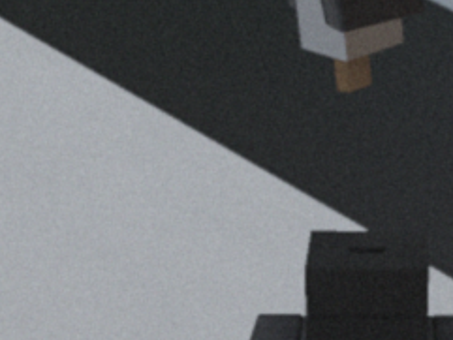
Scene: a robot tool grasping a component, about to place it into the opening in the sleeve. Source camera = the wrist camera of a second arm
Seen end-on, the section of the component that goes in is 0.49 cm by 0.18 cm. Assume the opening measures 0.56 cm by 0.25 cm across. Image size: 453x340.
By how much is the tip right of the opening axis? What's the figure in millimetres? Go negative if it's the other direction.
-1
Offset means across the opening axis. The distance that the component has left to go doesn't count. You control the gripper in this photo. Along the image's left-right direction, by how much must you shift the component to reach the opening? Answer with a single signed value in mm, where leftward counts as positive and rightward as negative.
-1 mm
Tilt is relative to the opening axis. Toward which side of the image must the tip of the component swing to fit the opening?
Left
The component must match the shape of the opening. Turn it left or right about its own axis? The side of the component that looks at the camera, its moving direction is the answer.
Left
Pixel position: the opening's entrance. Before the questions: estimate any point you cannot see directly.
(367, 249)
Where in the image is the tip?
(356, 86)
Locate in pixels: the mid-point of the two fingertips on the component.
(352, 8)
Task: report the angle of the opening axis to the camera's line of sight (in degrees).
66
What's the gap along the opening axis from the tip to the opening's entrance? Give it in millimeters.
23 mm
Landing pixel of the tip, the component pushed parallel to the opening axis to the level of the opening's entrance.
(357, 249)
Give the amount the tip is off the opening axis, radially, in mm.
1
